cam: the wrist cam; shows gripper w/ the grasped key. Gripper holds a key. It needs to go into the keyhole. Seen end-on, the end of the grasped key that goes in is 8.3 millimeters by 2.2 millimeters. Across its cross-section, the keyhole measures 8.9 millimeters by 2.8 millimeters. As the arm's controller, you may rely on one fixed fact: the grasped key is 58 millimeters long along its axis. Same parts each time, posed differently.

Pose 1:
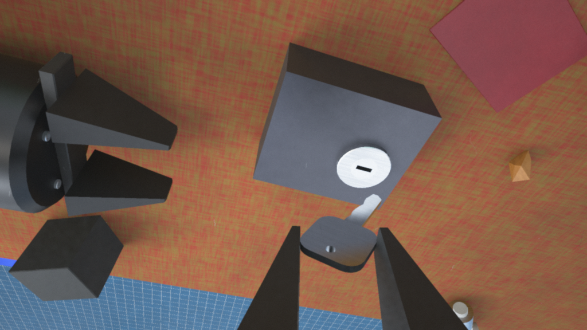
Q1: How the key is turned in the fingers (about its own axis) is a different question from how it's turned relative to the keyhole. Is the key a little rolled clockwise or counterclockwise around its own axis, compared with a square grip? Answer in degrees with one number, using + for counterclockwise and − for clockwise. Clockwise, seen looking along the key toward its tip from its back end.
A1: -4.3
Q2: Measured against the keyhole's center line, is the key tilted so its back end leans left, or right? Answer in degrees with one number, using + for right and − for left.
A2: -23.9
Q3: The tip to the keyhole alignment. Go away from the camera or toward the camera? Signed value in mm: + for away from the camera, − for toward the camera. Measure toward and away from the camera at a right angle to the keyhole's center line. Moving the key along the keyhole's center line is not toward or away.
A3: -4.9
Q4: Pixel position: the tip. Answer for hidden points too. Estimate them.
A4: [375, 196]
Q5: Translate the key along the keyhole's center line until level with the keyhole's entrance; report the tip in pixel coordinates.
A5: [370, 174]

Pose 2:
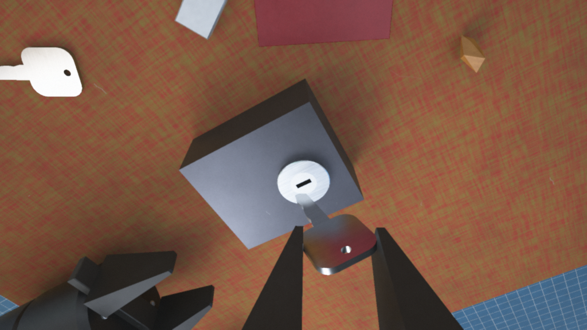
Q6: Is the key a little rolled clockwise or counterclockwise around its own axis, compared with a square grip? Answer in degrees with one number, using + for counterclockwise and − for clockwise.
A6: 15.8
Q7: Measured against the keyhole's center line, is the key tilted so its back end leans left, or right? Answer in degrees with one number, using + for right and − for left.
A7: 19.9
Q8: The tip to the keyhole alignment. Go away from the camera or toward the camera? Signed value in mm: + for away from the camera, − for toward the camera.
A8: 0.3
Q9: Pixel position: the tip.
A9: [297, 196]
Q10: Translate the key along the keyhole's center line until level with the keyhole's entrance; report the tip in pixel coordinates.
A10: [296, 183]

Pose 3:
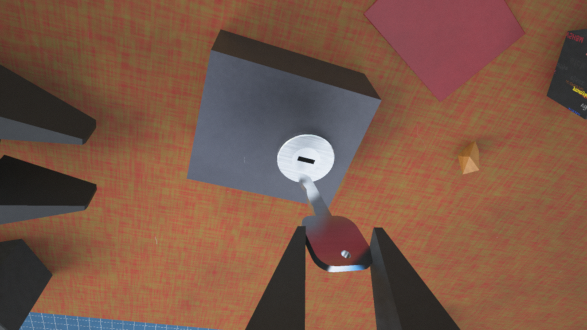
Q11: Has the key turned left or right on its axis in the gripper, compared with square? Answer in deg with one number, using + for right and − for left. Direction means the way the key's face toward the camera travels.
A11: 19.8
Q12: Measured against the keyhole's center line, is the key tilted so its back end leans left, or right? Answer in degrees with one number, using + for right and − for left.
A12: 14.3
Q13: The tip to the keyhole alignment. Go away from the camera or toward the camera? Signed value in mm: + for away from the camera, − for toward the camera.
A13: -6.3
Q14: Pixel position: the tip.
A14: [300, 175]
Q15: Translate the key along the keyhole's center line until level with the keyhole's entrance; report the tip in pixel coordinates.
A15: [299, 171]

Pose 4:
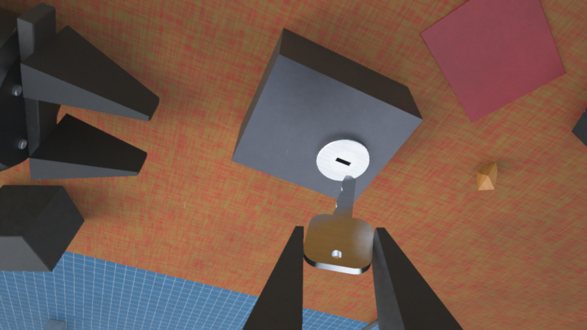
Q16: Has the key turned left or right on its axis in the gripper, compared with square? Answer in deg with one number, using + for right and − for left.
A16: 0.4
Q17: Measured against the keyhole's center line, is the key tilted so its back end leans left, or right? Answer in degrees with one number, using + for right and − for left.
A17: -9.2
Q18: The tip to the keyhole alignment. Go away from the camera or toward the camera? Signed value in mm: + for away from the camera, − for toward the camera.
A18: 2.0
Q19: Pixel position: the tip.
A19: [348, 176]
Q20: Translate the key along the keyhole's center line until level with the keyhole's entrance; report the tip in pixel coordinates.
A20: [345, 158]

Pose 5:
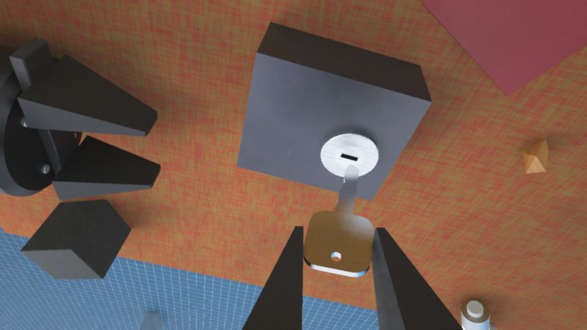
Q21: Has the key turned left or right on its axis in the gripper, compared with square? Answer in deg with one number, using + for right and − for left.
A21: -0.7
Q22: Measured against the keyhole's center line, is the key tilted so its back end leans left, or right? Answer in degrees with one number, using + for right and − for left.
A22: -6.5
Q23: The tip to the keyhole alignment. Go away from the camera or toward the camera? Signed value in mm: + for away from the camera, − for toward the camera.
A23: -1.9
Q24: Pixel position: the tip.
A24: [351, 166]
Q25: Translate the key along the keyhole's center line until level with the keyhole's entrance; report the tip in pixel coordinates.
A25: [351, 160]

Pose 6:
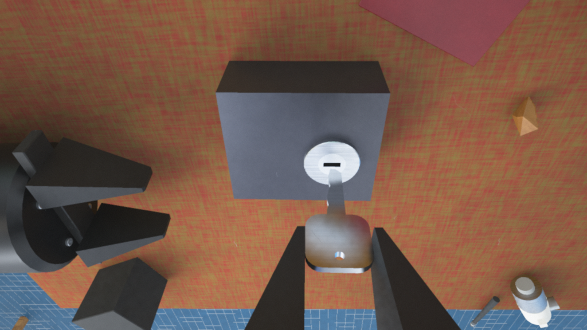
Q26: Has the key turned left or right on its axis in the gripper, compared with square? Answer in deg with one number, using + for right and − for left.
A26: 0.0
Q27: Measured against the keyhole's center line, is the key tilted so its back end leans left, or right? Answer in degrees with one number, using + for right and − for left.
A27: 0.0
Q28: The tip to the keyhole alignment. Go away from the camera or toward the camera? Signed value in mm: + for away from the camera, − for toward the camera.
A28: 0.0
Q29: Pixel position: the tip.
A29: [332, 170]
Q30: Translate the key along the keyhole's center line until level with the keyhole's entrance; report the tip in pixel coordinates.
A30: [332, 164]

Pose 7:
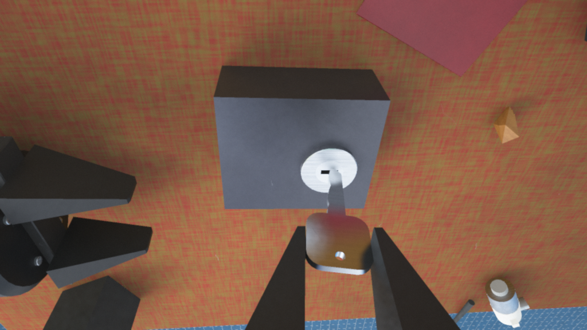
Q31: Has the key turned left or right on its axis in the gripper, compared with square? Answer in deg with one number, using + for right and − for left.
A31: 8.8
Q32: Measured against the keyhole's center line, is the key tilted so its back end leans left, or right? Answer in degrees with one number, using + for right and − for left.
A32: -5.5
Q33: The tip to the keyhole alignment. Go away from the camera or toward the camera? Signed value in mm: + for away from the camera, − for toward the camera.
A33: 1.2
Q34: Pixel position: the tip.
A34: [332, 170]
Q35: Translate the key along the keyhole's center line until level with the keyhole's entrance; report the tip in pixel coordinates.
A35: [332, 169]

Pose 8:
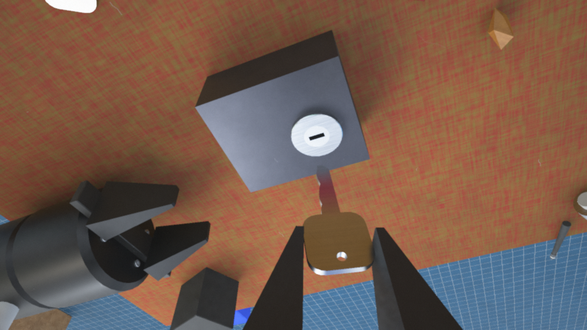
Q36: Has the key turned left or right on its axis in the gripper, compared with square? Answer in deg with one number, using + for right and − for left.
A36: 0.2
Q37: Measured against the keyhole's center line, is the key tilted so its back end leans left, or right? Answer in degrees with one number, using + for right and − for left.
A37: 5.8
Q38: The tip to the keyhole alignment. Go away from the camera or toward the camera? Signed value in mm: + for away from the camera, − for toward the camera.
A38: 0.1
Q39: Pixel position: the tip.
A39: [319, 167]
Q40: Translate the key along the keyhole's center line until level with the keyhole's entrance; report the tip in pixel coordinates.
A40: [316, 136]
